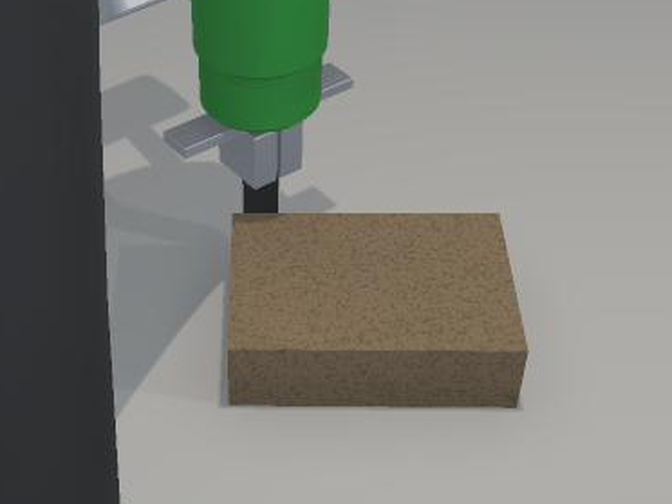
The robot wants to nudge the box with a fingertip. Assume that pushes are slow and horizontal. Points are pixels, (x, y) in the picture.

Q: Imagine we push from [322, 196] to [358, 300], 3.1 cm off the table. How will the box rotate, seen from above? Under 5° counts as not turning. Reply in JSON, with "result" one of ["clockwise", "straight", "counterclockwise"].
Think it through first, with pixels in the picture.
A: In the picture, it goes mostly down.
The center of mass is at [368, 306]. Projected to the push's height, it's at [370, 286].
The push's line passes left of the center of mass.
Pushing down, left of the center of mass, turns it counterclockwise.
Answer: {"result": "counterclockwise"}
